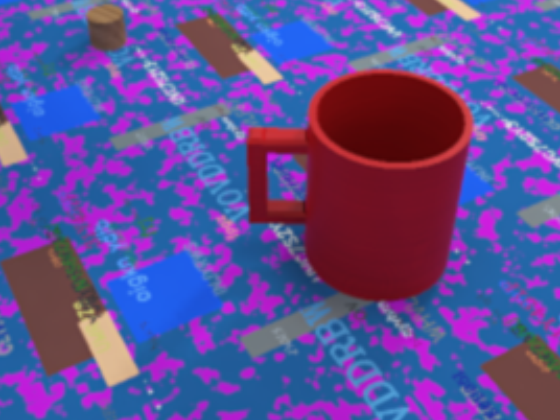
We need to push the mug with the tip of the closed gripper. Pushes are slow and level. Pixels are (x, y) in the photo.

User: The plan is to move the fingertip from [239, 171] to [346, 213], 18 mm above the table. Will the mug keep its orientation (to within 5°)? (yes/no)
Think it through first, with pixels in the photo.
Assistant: In the photo, it goes mostly right.
The center of mass is at [369, 193]. Projected to the push's height, it's at [366, 221].
The push's line passes through the center of mass.
Pushing right, through the center of mass, slides it with almost no turn.
Answer: yes
